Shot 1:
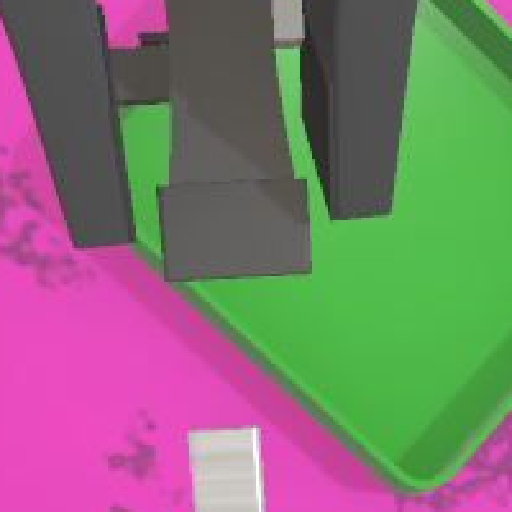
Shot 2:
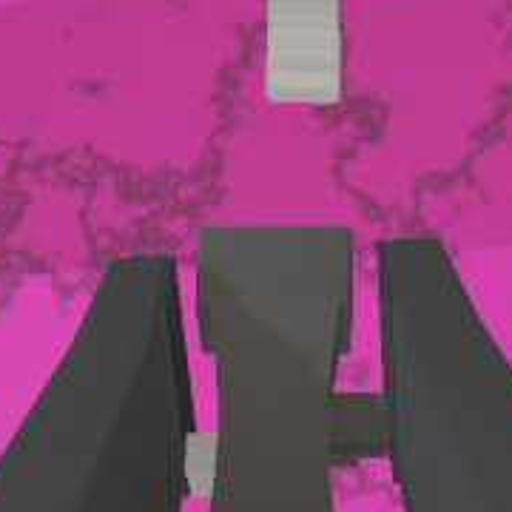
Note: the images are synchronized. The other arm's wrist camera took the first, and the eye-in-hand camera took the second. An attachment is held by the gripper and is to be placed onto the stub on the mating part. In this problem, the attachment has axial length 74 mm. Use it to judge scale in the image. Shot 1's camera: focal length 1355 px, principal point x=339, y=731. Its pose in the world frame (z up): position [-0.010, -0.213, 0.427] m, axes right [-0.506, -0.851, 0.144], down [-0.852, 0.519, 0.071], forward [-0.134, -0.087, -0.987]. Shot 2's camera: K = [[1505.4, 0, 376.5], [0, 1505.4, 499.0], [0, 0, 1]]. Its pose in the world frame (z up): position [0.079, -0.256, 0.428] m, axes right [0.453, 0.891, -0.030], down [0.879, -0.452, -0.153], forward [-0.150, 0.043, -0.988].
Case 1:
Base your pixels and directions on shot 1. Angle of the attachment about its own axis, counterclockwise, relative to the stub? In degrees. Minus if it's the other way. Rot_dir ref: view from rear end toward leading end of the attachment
1.8
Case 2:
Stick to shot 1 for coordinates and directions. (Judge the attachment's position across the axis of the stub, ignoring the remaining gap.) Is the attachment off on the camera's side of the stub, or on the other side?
the other side
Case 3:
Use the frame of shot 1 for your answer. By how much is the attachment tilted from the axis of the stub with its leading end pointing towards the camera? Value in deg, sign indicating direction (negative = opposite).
0.0
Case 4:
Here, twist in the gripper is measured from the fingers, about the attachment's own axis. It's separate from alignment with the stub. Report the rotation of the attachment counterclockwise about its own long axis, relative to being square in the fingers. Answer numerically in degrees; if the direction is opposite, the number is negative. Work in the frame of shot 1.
-2.4
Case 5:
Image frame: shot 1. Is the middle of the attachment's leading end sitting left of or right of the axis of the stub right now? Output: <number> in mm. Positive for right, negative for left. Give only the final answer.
3
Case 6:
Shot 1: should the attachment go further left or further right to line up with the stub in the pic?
further left
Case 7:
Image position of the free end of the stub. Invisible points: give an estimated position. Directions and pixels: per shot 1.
x=223, y=429
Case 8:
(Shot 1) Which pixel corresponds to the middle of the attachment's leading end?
x=237, y=277
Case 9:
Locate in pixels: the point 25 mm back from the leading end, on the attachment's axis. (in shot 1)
x=221, y=52
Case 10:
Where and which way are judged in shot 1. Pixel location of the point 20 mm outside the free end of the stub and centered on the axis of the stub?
x=209, y=255
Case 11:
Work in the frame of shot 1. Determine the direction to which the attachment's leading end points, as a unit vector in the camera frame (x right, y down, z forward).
[0.05, 0.94, 0.33]
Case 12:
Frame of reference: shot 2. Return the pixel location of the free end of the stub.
x=303, y=96
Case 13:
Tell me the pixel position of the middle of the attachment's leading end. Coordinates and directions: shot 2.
x=276, y=252
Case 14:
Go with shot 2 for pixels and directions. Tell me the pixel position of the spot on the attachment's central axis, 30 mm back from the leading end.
x=273, y=483
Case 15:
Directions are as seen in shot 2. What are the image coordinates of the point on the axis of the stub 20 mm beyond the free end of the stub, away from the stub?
x=302, y=239
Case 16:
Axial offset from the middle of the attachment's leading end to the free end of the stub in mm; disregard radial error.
17 mm
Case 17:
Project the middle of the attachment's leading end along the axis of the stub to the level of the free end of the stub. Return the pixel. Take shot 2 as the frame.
x=277, y=131
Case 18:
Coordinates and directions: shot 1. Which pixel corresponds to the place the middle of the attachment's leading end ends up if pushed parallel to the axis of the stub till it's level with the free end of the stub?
x=248, y=421
